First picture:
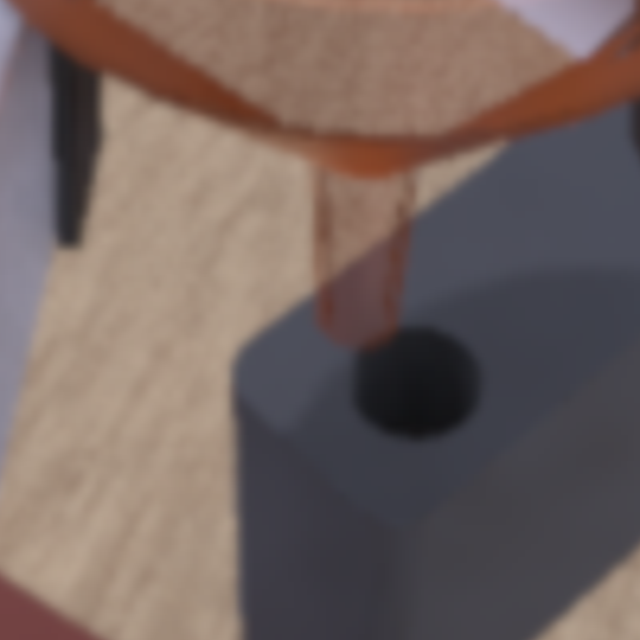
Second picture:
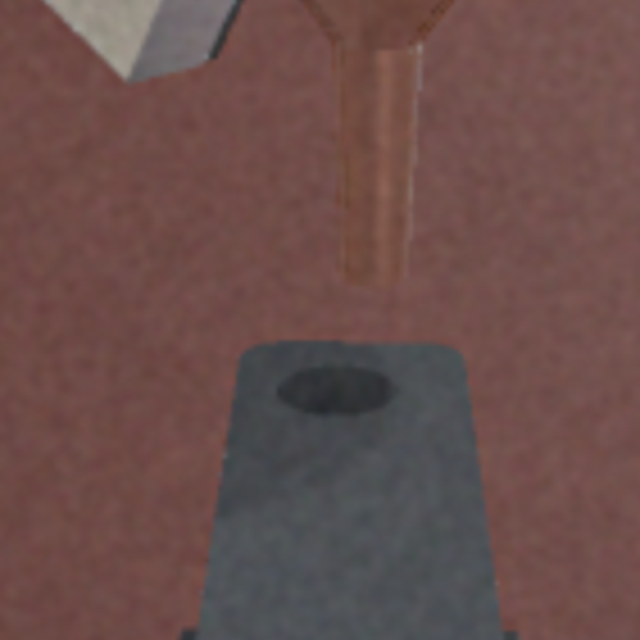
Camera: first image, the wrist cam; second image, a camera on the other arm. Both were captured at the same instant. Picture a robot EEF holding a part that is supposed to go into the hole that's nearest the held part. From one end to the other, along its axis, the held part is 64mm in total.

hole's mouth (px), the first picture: (415, 382)
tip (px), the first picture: (357, 316)
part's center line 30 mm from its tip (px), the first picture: (370, 63)
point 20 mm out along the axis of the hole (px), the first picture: (429, 237)
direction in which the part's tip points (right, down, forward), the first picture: [0.03, 0.66, 0.75]
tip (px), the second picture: (373, 275)
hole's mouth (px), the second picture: (337, 390)
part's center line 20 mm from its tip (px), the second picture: (376, 66)
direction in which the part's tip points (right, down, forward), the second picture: [-0.01, 0.84, 0.54]
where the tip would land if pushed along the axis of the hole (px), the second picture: (372, 373)
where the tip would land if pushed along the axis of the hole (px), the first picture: (353, 384)
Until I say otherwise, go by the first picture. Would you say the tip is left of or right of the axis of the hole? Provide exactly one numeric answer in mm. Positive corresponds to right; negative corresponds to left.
-5.0
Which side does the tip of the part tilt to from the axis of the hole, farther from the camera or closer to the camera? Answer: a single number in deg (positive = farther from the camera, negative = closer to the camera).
0
